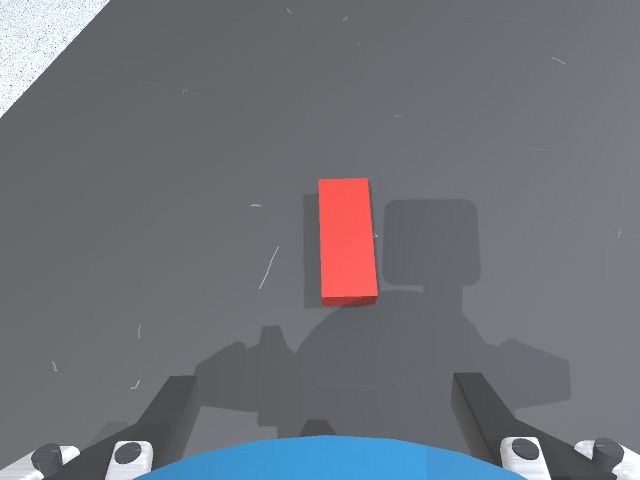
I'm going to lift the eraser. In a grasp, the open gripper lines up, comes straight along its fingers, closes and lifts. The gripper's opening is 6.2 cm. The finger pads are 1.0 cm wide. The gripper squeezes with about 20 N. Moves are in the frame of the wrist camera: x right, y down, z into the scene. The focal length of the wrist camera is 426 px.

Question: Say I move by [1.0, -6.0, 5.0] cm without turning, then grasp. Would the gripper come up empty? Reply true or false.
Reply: true

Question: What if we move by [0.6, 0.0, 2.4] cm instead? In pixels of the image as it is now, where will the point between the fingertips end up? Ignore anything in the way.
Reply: [343, 362]

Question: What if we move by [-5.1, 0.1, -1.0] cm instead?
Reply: [97, 413]

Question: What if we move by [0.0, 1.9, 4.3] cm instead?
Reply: [323, 402]

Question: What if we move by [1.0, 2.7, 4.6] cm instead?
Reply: [351, 420]

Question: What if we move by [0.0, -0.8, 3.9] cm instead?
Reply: [324, 326]

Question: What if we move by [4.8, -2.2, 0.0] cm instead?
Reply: [520, 299]

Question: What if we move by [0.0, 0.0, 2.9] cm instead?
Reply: [324, 357]
